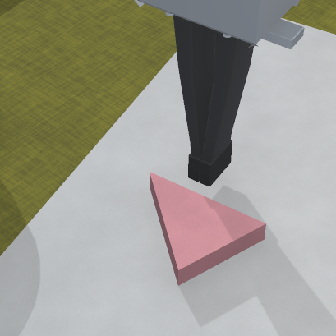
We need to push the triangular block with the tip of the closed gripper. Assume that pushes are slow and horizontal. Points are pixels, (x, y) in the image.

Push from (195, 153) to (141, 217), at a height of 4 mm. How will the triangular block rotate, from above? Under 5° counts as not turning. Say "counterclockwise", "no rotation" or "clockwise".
counterclockwise
